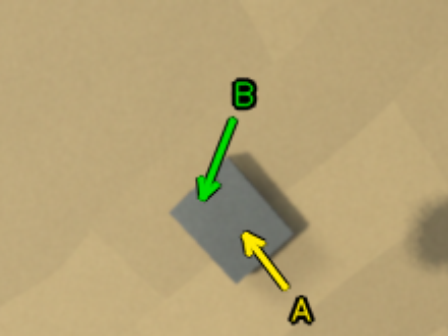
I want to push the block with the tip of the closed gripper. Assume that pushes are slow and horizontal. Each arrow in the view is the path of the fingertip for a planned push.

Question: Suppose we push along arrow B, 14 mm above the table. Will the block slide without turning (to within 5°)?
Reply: No
